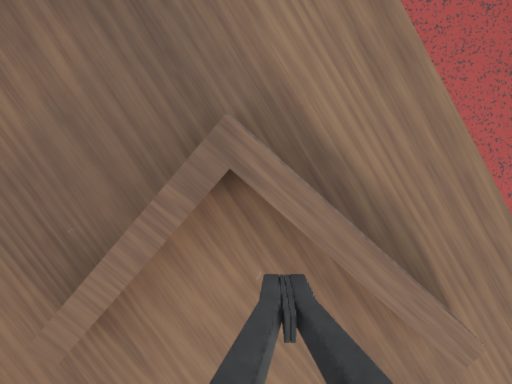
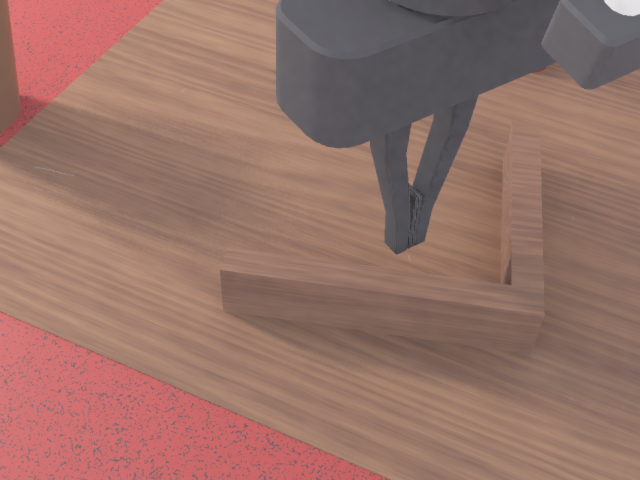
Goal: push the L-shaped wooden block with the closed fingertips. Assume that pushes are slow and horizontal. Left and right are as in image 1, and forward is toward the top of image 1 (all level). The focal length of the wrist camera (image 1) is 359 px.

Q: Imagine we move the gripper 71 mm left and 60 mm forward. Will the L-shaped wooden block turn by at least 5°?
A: No
